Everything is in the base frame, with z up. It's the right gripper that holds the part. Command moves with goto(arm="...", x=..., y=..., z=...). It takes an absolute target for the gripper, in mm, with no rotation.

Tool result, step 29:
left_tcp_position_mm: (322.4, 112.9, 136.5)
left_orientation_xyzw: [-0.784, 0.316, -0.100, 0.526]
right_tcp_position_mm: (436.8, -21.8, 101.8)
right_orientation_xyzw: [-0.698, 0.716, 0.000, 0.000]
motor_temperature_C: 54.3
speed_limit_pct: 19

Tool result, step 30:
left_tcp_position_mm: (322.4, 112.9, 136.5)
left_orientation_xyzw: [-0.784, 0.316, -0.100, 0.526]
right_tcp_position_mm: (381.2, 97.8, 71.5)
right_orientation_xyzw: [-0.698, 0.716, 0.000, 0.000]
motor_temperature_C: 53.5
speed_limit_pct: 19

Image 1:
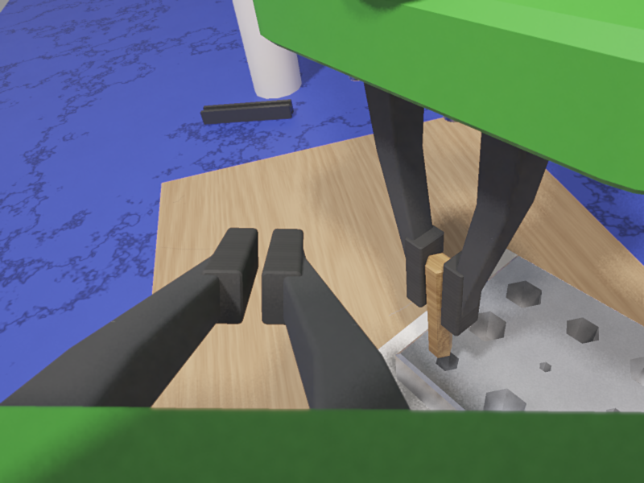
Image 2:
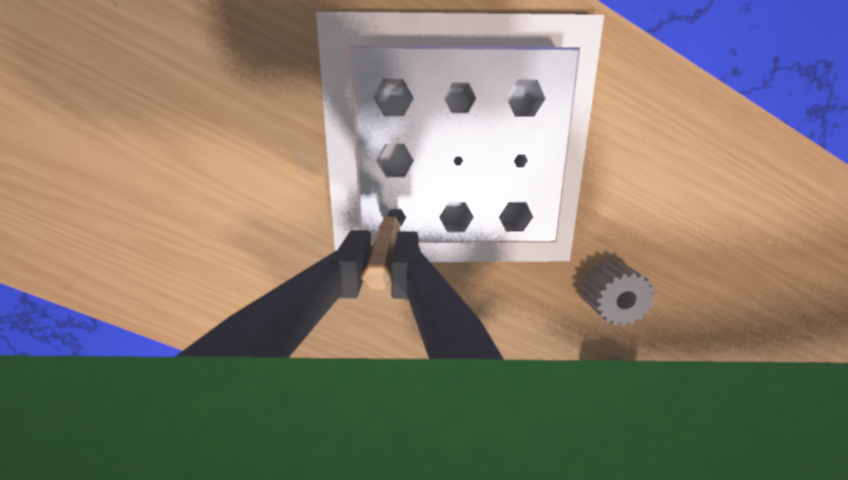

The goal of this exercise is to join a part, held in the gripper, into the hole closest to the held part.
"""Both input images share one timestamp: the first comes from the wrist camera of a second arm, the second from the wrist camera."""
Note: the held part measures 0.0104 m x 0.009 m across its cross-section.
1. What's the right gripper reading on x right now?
381.2 mm

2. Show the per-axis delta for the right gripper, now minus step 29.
(-55.6, 119.6, -30.3)

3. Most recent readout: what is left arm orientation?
[-0.784, 0.316, -0.100, 0.526]

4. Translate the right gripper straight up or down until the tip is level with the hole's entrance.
goto(arm="right", x=381.2, y=97.8, z=62.9)
